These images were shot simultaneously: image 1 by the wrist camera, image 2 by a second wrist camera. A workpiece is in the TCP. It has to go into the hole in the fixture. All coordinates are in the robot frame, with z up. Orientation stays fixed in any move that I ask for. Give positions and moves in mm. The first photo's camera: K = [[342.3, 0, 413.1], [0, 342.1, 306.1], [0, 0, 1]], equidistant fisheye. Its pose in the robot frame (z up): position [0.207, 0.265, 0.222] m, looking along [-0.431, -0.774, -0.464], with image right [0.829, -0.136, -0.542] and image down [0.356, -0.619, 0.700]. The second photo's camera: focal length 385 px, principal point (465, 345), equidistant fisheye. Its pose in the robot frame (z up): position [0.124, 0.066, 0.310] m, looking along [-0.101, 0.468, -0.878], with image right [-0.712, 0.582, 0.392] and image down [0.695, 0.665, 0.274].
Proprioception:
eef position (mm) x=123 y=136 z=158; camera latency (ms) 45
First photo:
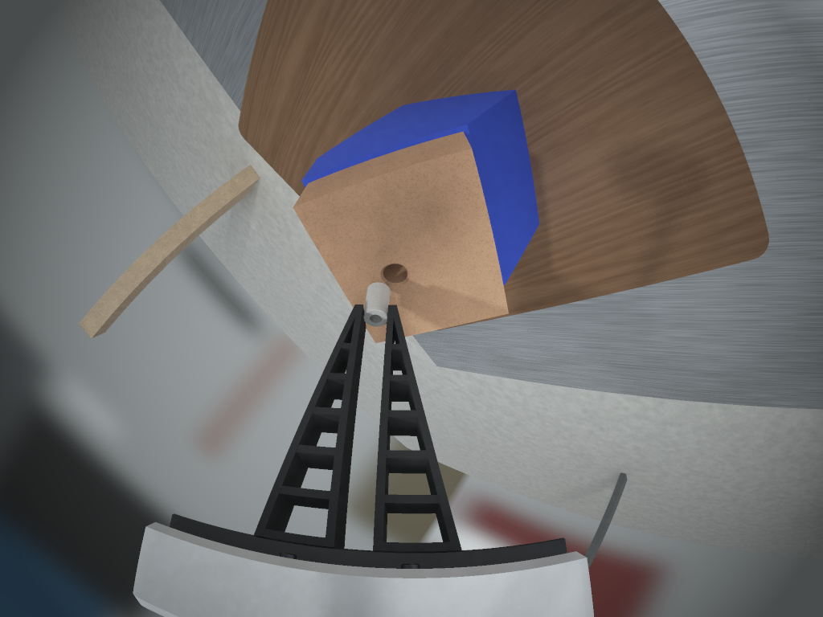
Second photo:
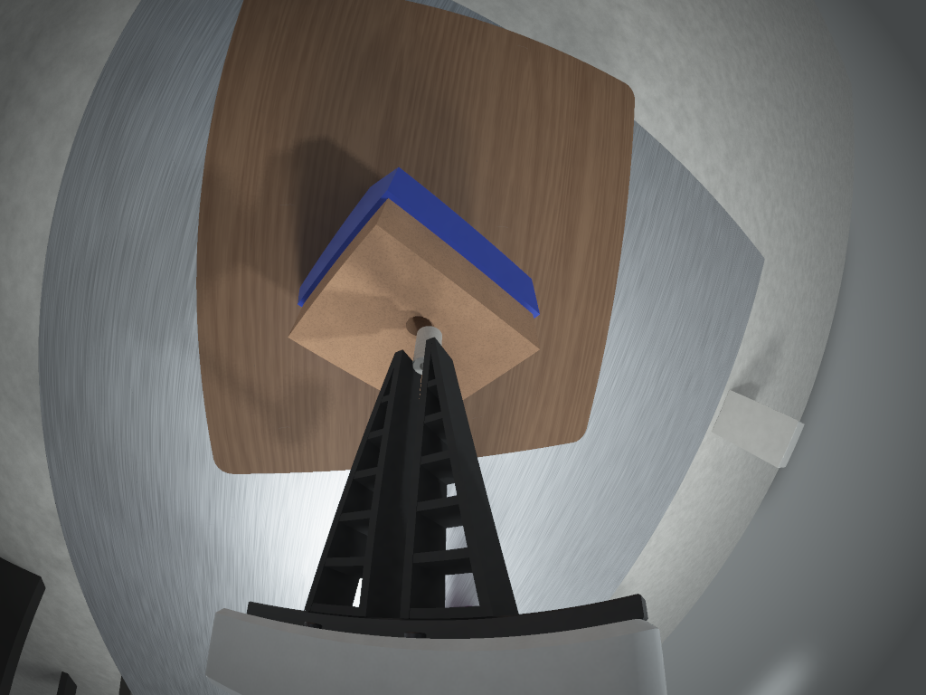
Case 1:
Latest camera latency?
45 ms
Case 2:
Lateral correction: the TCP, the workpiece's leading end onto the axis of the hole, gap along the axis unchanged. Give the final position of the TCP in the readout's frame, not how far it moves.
x=130 y=136 z=153
